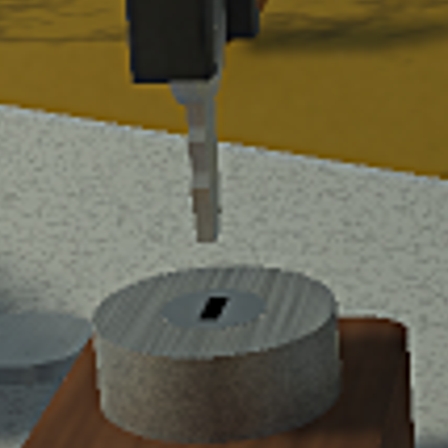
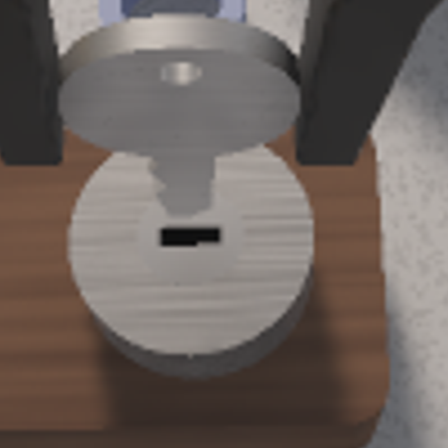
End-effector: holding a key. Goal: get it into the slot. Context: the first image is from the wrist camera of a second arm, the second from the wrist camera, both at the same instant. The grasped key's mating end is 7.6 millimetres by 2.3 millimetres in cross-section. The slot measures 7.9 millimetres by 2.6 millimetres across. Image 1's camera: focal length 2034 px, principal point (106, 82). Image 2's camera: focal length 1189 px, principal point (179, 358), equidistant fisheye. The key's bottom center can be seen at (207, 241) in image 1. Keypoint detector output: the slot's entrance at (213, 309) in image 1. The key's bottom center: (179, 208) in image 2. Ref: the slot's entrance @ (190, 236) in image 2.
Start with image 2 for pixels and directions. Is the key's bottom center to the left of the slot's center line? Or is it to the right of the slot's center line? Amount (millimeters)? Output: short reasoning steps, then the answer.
Bottom at (179, 208), slot at (190, 236)
Gap along the axis ≈ 9.5 mm
Pushed straight in, it lands at (185, 237)
Its miss has a component of 4.7 px left
Scale that way ≈ 7.89 px/mm
Offset = 4.7 / 7.89 = 0.6 mm
=> Left, 0.6 mm

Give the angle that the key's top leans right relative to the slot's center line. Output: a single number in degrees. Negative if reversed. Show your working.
Bottom at (179, 208)
30 mm back along its center line: (179, 91)
If it were straight, that would be at (151, 90)
The difference has a component of 27.2 px right
At about 10.41 px/mm, that's 27.2 / 10.41 = 2.6 mm
Its top leans asin(2.6 / 30) = 5° that way, so its bottom points left
=> 5

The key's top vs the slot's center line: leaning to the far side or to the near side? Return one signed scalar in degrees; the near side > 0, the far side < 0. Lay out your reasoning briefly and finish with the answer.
Bottom at (179, 208)
30 mm back along its center line: (179, 91)
If it were straight, that would be at (151, 90)
The difference has a component of 6.6 px to the near side
At about 9.05 px/mm, that's 6.6 / 9.05 = 0.7 mm
Its top leans asin(0.7 / 30) = 1° that way, so its bottom points to the far side
=> 1

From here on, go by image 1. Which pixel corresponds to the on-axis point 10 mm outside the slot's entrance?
(207, 235)

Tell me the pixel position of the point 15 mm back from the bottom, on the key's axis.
(200, 125)

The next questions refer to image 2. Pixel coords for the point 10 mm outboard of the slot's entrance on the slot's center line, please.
(183, 205)

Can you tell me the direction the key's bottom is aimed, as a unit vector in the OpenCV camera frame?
[0.00, 0.26, 0.97]

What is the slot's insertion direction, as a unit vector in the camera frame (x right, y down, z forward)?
[0.09, 0.26, 0.96]

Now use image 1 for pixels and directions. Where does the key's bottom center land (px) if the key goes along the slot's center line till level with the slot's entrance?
(213, 310)
